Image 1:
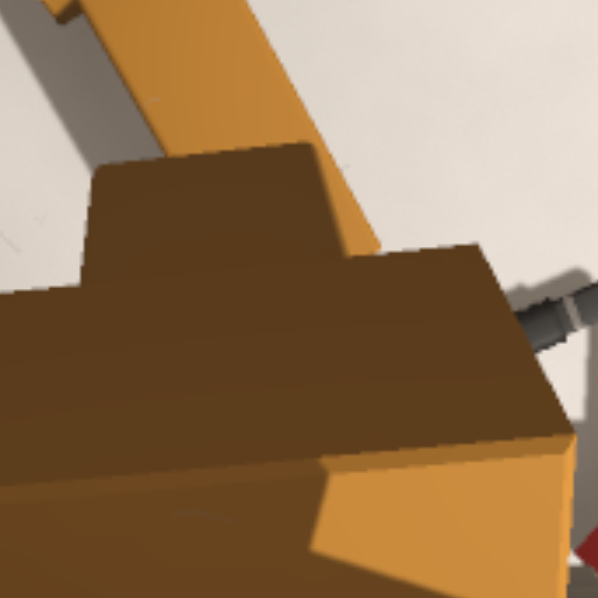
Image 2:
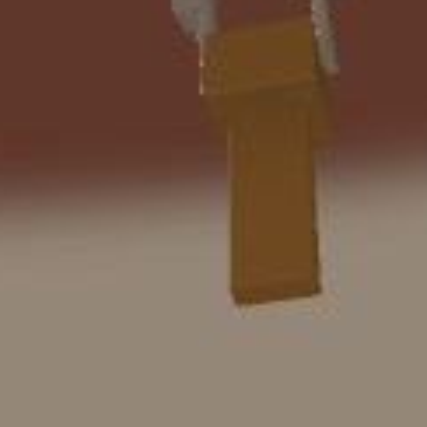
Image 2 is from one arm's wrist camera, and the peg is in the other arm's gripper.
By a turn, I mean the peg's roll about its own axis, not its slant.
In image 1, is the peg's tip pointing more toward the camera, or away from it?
away
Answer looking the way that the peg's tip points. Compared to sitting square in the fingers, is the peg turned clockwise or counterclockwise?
counterclockwise
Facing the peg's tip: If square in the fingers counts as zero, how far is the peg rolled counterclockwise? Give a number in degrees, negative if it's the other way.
-7
